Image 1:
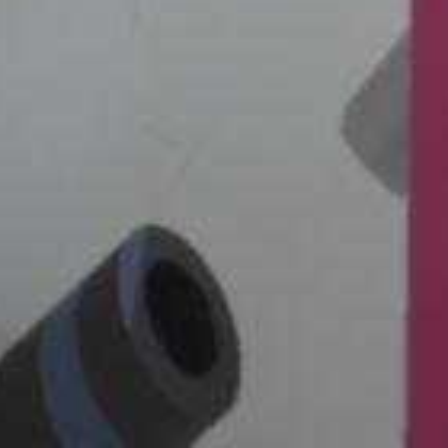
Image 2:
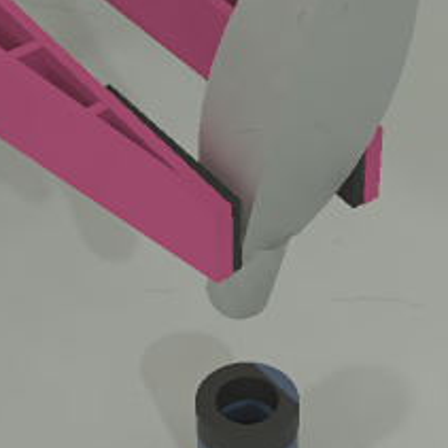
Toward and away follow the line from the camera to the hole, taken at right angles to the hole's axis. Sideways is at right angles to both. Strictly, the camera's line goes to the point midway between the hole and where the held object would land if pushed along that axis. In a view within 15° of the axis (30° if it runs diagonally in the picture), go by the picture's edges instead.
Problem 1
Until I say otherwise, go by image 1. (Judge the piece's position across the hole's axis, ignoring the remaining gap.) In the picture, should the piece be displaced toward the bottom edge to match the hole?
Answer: No

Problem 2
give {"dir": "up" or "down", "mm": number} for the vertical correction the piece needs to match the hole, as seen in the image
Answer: {"dir": "up", "mm": 1.6}

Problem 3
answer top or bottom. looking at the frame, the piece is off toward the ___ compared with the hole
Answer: bottom

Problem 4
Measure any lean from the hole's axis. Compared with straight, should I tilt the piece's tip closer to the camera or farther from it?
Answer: Farther from the camera.

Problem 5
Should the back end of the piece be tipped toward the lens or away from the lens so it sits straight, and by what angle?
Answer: Toward the lens, 14°

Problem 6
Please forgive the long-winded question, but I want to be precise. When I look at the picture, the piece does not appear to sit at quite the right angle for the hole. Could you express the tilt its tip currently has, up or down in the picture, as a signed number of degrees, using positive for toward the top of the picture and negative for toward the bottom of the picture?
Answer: -9°

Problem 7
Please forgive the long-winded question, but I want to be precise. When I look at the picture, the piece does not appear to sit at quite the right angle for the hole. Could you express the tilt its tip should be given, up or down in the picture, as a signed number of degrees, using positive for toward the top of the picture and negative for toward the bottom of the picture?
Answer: +9°
